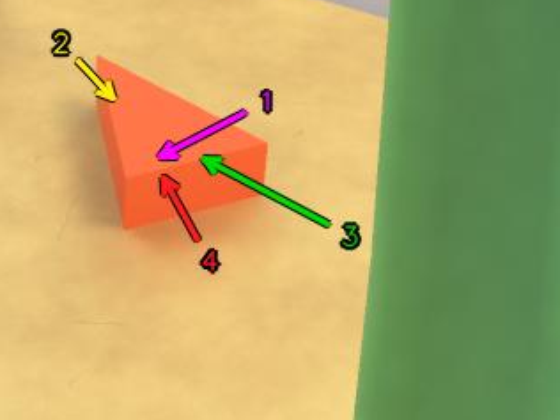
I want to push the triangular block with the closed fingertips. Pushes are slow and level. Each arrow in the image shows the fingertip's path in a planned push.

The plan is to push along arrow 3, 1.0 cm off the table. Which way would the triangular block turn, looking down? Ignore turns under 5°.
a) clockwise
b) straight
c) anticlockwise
c
